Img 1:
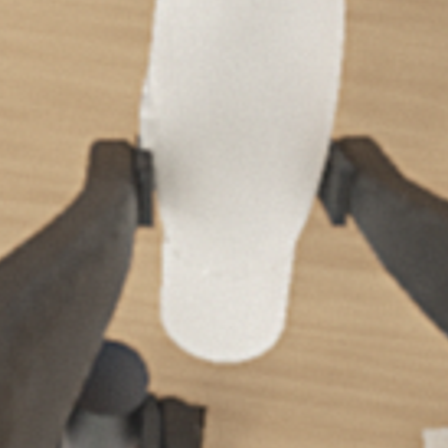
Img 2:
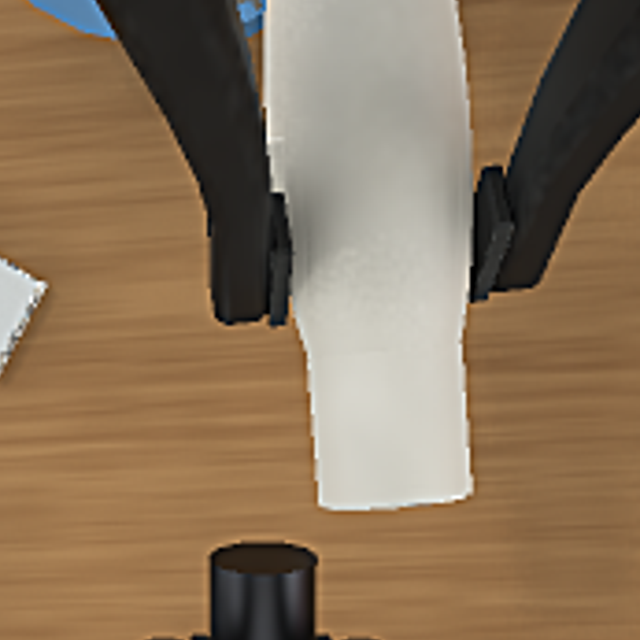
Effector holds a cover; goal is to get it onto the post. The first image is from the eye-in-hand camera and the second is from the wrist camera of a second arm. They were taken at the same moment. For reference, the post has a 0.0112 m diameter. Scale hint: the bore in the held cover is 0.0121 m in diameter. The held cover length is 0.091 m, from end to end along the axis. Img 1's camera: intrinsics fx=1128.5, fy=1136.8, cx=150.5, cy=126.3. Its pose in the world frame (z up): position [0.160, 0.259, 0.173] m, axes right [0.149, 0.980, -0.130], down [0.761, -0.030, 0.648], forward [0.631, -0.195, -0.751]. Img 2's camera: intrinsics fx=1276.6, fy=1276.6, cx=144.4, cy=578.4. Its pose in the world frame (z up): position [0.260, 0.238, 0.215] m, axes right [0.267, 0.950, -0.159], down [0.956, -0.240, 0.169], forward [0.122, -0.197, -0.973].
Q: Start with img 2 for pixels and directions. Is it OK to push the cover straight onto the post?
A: Not yet. Tilt the cover's rear end 6 deg right and 10 deg toward the camera, pivoting on its leading end. Move the cover 14 mm left and 10 mm toward the camera. Then push it straight on.
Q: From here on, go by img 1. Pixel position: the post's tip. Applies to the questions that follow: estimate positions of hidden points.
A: (107, 376)
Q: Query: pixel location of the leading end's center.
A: (222, 313)
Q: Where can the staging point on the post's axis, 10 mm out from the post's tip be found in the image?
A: (113, 339)
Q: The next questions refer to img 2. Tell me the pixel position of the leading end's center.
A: (394, 500)
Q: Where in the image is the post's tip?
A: (263, 557)
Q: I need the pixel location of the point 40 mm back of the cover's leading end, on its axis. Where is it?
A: (366, 120)
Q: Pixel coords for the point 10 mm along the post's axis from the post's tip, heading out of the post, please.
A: (263, 463)
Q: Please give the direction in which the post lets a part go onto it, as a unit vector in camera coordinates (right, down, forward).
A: [0.02, 0.95, 0.32]
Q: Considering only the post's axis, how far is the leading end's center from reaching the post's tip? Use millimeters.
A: 4 mm
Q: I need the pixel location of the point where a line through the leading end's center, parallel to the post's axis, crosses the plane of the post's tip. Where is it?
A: (393, 531)
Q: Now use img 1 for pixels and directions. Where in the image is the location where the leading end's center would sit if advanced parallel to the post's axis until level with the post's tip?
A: (218, 326)
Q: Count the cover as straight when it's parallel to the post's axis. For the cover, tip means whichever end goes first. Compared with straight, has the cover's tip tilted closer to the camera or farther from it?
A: Closer to the camera.
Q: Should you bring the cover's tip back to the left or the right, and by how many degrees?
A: The left, 7°
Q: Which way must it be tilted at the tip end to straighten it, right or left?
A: left
